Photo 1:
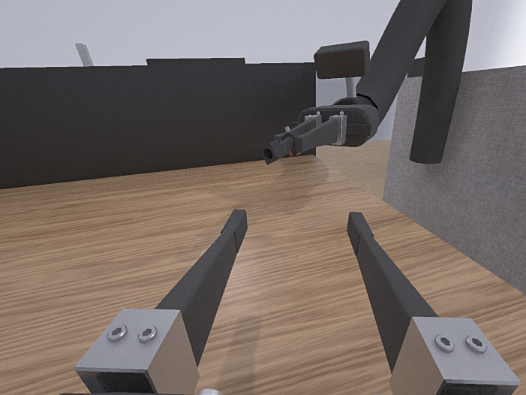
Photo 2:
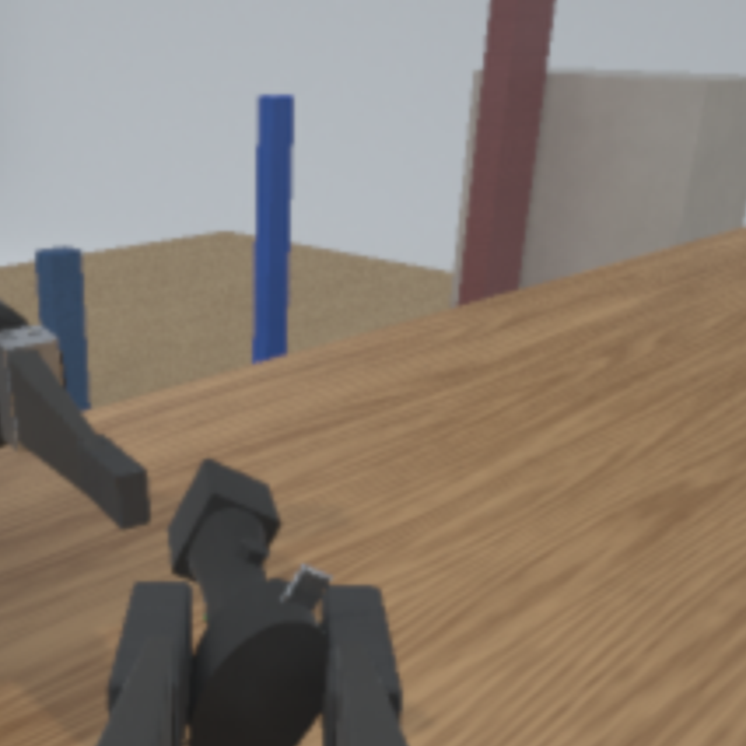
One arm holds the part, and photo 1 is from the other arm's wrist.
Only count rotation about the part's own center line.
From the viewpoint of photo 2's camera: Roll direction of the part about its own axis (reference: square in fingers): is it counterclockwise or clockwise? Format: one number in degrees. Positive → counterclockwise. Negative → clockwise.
-26
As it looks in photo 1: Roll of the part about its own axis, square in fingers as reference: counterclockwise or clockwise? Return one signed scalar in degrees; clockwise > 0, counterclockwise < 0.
-26
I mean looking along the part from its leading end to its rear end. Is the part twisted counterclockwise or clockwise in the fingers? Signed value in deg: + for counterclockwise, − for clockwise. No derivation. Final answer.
26
